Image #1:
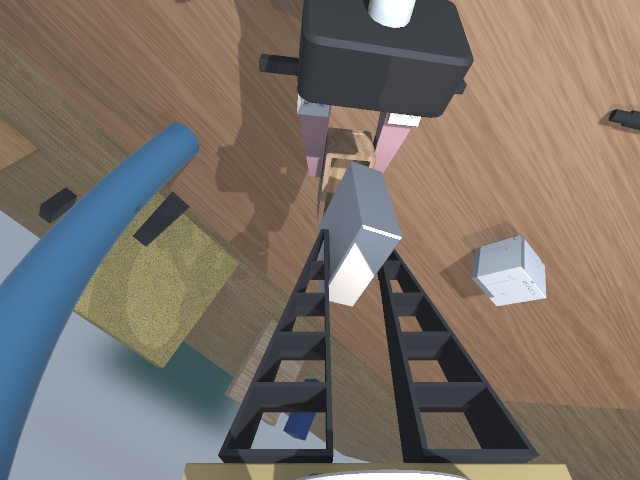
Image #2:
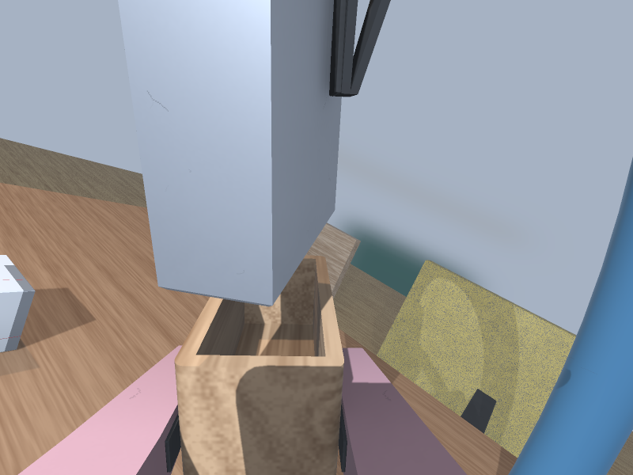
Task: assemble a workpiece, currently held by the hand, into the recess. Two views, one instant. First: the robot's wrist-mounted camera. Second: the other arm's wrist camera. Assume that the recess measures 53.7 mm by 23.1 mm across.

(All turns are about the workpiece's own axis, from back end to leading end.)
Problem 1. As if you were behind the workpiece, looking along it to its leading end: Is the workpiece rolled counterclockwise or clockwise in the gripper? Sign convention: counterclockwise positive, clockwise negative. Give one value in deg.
-21

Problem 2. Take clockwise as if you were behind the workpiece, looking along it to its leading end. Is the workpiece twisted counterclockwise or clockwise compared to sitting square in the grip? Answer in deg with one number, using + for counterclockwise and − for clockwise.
-21
